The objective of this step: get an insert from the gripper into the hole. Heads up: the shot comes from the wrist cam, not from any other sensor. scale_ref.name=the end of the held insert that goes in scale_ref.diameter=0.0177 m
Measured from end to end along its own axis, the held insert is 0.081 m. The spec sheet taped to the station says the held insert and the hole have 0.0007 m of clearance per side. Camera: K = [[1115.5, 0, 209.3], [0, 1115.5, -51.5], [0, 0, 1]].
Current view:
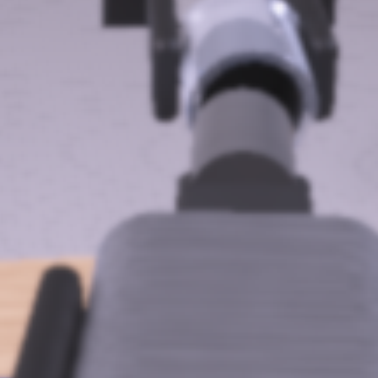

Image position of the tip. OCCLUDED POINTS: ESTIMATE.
(242, 133)
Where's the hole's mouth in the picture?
(251, 109)
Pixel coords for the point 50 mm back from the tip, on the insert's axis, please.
(244, 300)
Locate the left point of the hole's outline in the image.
(202, 119)
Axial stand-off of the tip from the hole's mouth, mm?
10.8 mm
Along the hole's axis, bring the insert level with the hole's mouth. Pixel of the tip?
(236, 104)
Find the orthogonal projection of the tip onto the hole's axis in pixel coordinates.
(258, 138)
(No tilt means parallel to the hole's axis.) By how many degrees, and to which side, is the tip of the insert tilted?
5° to the right
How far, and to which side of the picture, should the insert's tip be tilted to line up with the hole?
5° to the left
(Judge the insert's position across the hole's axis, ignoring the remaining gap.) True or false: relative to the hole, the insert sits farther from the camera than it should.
False
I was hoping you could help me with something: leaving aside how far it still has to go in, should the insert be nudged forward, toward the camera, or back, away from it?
back
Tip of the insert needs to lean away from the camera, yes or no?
No
